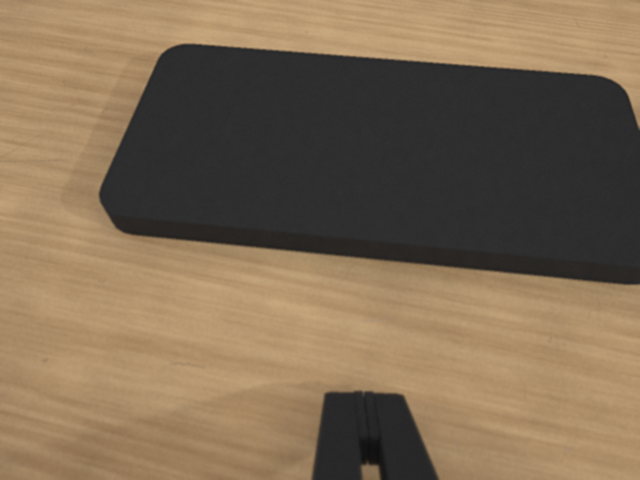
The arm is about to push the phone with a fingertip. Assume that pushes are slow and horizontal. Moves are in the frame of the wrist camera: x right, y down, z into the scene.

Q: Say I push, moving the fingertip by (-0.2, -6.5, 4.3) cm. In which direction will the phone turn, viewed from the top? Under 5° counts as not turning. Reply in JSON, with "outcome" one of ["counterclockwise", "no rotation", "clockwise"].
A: {"outcome": "clockwise"}

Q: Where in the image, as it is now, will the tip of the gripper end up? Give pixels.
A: (346, 152)

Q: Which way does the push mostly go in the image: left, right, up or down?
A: up

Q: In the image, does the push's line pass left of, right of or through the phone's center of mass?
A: Left of it
